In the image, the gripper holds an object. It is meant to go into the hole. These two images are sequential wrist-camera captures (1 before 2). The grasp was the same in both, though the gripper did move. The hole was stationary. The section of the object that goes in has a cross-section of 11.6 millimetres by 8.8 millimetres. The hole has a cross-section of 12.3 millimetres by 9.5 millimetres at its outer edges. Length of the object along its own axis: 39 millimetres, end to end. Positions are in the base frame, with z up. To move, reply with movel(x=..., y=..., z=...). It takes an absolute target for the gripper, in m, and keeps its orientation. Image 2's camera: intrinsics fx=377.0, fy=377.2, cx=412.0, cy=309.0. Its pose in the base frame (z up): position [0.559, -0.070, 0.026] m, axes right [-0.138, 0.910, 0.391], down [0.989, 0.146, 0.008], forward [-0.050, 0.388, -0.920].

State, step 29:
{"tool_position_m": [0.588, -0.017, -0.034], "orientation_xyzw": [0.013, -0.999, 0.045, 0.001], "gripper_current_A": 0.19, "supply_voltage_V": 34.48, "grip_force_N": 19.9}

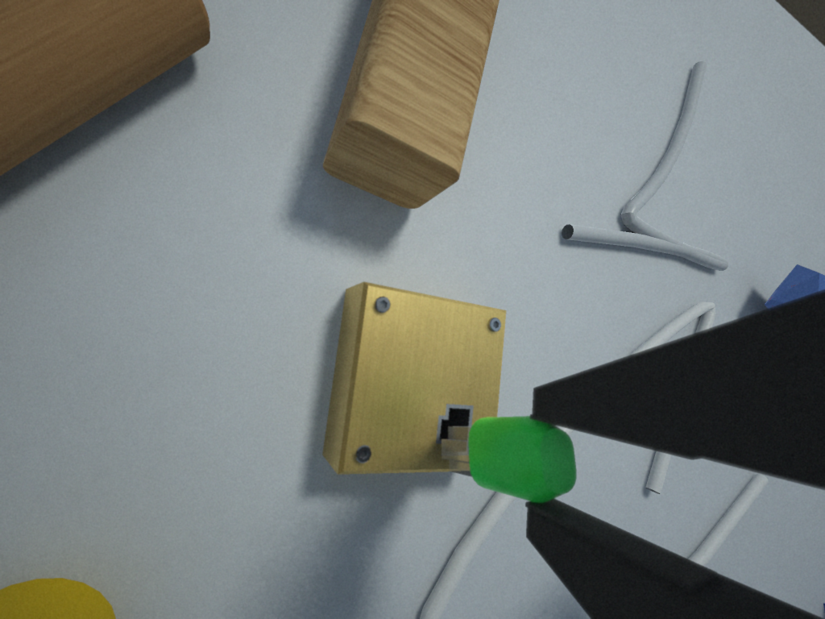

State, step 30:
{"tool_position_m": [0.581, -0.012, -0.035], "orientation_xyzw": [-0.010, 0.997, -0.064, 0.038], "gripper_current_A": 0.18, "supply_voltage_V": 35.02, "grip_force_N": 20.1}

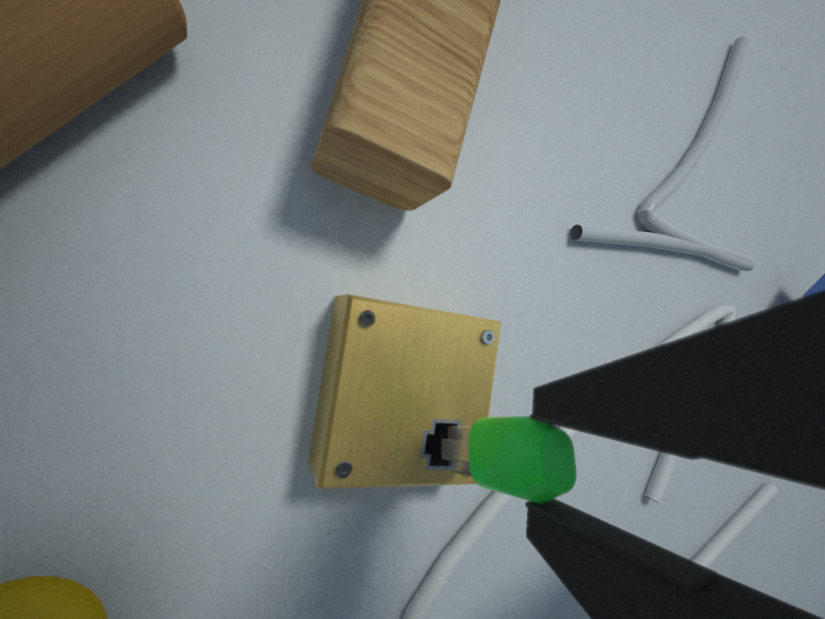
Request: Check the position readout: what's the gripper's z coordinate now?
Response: -0.035 m

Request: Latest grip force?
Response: 20.1 N
